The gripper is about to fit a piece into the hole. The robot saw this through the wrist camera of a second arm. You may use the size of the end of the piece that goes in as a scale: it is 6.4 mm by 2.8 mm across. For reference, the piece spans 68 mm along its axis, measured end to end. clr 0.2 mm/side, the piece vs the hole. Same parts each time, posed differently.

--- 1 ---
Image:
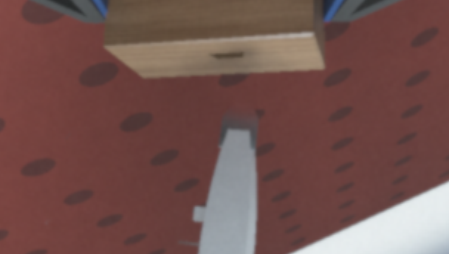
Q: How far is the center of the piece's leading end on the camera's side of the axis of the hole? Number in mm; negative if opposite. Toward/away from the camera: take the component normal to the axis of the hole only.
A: 8.6
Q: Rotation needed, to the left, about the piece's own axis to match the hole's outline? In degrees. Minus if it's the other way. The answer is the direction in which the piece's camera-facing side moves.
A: 0
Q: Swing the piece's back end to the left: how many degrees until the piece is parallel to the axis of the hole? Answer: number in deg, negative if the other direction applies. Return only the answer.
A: -6
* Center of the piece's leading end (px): (244, 102)

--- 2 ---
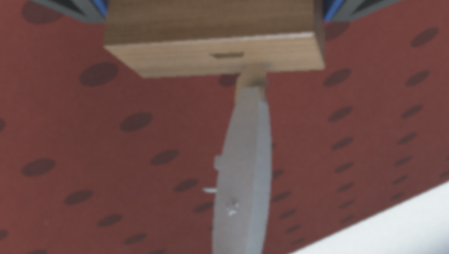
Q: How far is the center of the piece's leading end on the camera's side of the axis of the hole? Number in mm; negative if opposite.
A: -5.3
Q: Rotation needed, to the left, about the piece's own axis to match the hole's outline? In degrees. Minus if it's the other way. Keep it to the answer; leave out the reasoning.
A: -17
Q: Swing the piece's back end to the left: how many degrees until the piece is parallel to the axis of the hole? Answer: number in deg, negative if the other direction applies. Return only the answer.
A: -5
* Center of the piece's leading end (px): (256, 65)

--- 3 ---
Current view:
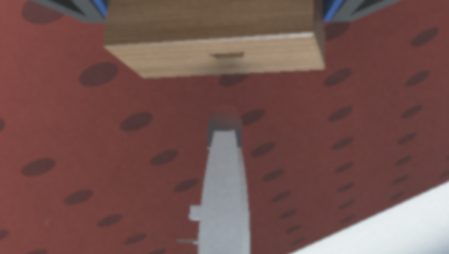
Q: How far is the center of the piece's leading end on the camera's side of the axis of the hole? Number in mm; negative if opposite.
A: 0.0
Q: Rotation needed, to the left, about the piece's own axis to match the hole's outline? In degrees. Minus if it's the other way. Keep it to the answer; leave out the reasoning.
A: 0
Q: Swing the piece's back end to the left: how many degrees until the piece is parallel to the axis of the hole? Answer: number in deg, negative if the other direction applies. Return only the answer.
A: 0
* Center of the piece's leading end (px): (227, 105)

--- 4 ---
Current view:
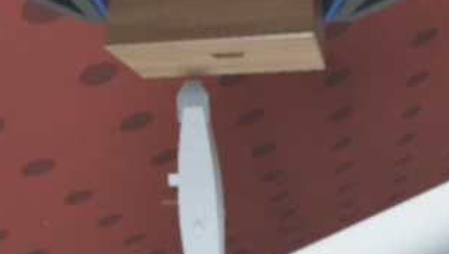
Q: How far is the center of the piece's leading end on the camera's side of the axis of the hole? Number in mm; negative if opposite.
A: -8.7
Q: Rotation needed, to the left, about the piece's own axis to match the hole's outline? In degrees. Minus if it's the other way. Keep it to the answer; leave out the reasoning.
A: 2
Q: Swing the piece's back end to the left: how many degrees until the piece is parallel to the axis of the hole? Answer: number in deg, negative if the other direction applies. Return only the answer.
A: 5
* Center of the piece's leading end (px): (192, 80)

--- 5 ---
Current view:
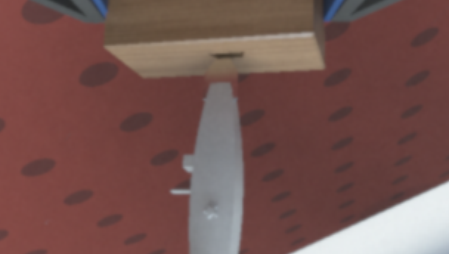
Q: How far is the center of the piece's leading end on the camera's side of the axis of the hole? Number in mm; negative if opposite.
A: 1.4
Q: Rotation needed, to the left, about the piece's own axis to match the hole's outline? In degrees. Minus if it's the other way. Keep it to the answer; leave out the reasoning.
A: -1
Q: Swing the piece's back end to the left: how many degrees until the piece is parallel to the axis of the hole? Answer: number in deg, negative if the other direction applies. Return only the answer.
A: -2
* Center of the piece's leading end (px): (223, 60)

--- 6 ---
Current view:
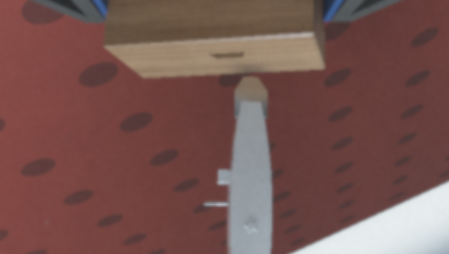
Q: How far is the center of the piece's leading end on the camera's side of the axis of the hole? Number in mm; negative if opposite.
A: -6.8
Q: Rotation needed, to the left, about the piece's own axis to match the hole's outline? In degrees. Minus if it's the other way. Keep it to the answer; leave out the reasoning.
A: 18
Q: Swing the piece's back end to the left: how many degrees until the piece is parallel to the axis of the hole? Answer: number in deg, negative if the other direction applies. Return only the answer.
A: 0
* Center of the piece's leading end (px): (250, 77)

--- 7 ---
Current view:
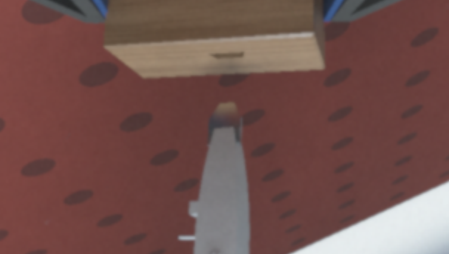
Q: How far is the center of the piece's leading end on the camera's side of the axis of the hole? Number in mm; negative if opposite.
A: -1.8
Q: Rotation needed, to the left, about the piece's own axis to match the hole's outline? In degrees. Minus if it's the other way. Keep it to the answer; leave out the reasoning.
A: -8
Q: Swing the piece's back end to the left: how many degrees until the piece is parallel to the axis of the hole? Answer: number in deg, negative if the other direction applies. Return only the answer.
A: -1
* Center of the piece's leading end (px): (228, 104)

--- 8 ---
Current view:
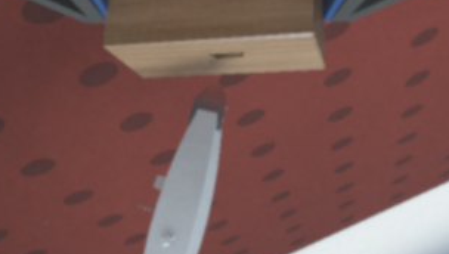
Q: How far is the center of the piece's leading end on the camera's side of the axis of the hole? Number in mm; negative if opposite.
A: 1.1
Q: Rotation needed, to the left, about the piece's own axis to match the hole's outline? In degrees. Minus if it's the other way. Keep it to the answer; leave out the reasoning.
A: -2
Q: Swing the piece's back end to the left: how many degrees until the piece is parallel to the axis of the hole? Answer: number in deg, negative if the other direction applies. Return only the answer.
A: -14
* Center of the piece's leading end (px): (217, 86)
